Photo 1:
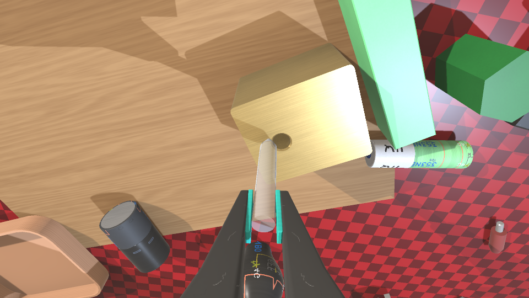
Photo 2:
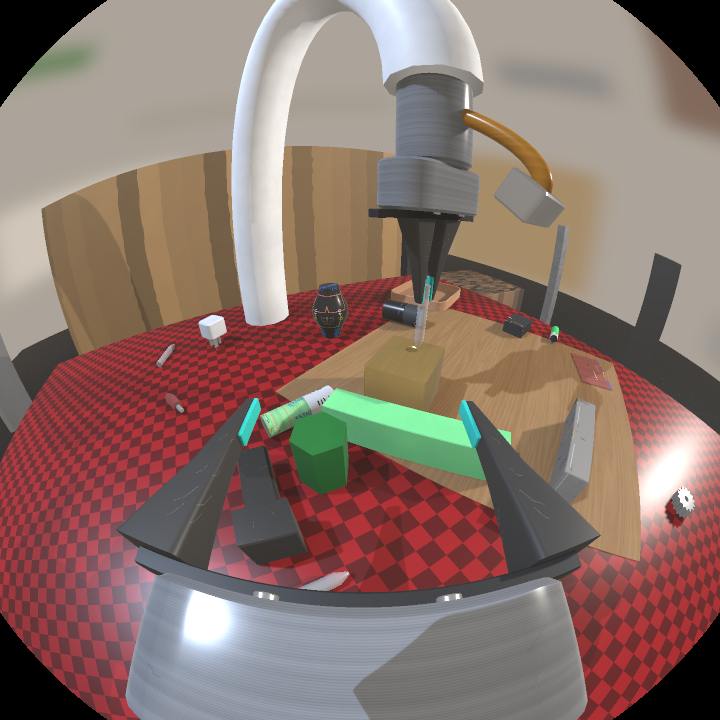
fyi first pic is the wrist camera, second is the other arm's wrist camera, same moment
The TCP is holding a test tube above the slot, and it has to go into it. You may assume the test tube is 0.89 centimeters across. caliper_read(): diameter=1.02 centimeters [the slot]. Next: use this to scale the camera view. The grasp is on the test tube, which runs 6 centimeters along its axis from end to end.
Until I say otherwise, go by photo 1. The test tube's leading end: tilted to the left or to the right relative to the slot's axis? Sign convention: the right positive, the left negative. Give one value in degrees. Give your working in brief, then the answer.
Leading end at (268, 140)
50 mm back along its center line: (264, 204)
If it were straight, that would be at (269, 204)
The difference has a component of 5.0 px to the left
At about 2.51 px/mm, that's 5.0 / 2.51 = 2.0 mm
Its rear end leans asin(2.0 / 50) = 2° that way, so its leading end points to the right
=> 2
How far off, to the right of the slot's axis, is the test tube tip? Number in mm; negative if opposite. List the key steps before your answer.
Leading end at (268, 140), slot at (281, 142)
Gap along the axis ≈ 0.2 mm
Pushed straight in, it lands at (268, 140)
Its miss has a component of 12.5 px to the left
Scale that way ≈ 1.8 px/mm
Offset = 12.5 / 1.8 = 6.9 mm
=> -6.9
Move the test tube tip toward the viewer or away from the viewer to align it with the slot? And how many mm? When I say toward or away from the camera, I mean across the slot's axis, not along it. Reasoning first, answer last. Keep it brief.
Photo 1: leading end at (268, 140), slot at (281, 142)
Photo 2: leading end at (417, 347), slot at (411, 349)
Let g be the gap along the axis, d the offset away from photo 1's camera, and s the offset to the right in photo 1
s ≈ -7.0 mm
In photo 1 it looks -1.8 mm out along the axis: 0.52 g + 0.85 d + 0.04 s = -1.8
In photo 2 it looks 2.4 mm out along the axis: 0.88 g + 0.28 d - 0.4 s = 2.4
Solving: g = 0.1 mm, d = -1.9 mm
=> 1.9 mm away
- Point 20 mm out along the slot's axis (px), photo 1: (283, 163)
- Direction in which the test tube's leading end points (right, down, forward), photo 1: [0.05, -0.54, 0.84]
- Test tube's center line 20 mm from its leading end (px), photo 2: (420, 327)
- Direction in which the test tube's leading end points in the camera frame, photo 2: [-0.03, 0.86, 0.50]
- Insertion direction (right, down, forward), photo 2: [0.01, 0.85, 0.53]
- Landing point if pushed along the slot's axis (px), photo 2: (417, 347)
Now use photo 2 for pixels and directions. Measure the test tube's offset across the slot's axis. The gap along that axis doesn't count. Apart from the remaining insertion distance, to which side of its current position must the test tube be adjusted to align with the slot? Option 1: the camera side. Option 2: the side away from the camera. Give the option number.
1
